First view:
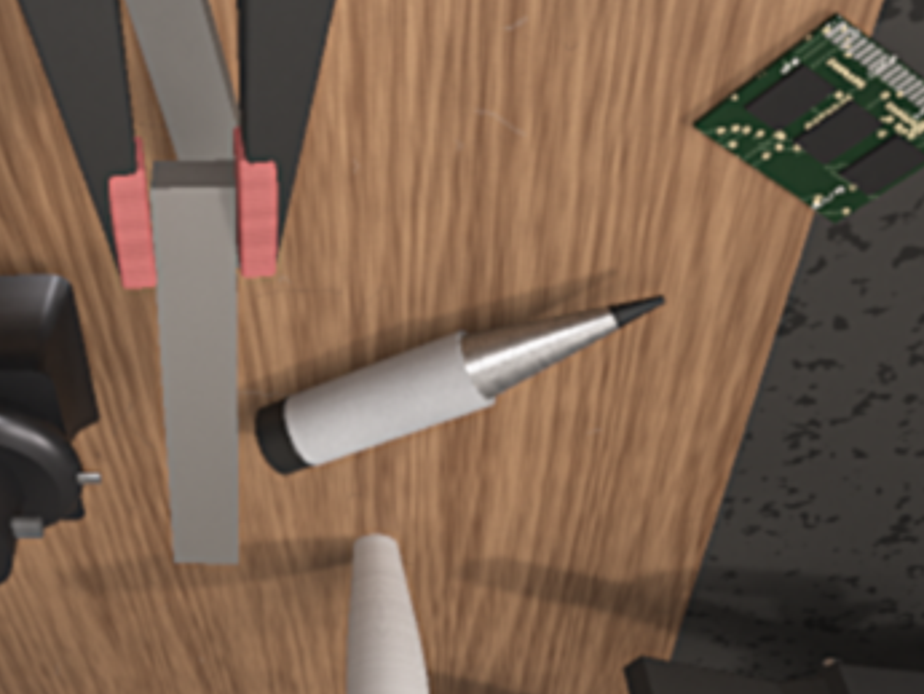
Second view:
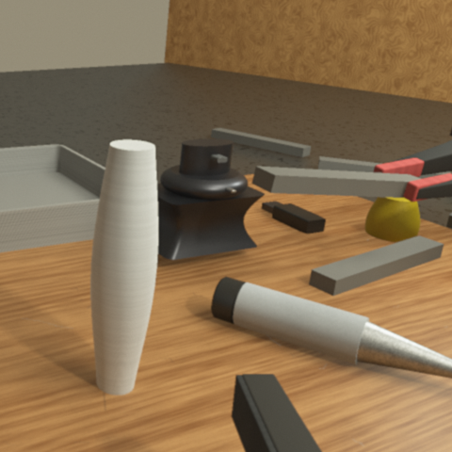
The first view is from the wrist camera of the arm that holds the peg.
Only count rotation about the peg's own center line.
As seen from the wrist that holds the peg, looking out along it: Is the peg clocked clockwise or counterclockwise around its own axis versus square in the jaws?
Clockwise
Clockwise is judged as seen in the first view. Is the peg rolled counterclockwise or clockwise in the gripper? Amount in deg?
6 degrees clockwise
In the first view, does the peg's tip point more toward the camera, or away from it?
Away
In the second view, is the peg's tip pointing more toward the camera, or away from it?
Toward
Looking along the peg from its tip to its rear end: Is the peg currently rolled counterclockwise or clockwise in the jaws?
Counterclockwise
